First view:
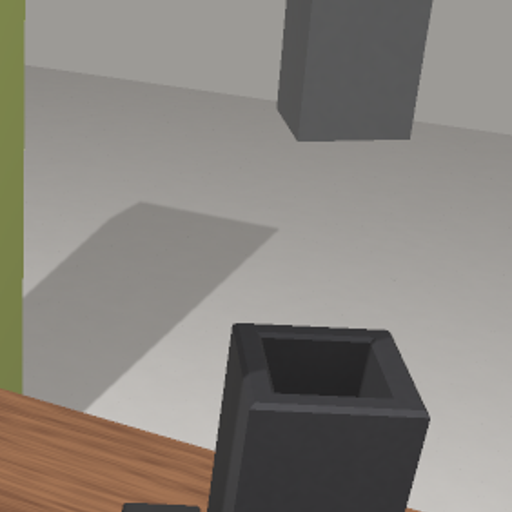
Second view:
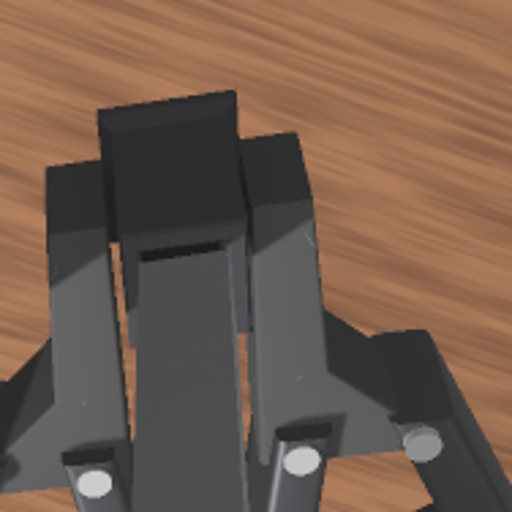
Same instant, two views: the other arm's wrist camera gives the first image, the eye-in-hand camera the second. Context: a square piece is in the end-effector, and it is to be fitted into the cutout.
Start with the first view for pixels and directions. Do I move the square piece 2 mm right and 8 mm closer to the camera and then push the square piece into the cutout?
Not yet. Swing the square piece's rear end 3° right, pivoting on its leading end. Twist it 3° clockwise, as seen from its rear end. Then make that move, and slide it straight in.
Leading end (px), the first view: (340, 123)
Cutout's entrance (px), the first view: (325, 363)
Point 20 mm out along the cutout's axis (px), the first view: (375, 109)
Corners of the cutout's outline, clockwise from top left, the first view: (261, 333), (370, 339), (395, 396), (275, 390)
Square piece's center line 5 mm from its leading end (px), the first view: (348, 55)
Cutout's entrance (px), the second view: (186, 286)
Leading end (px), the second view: (188, 295)
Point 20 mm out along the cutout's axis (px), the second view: (200, 384)
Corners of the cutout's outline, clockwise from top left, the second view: (140, 253), (227, 241), (231, 318), (147, 329)
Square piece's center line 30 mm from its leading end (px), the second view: (192, 476)
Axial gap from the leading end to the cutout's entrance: 17 mm
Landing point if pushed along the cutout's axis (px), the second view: (178, 218)
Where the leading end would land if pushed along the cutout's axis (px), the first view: (305, 317)
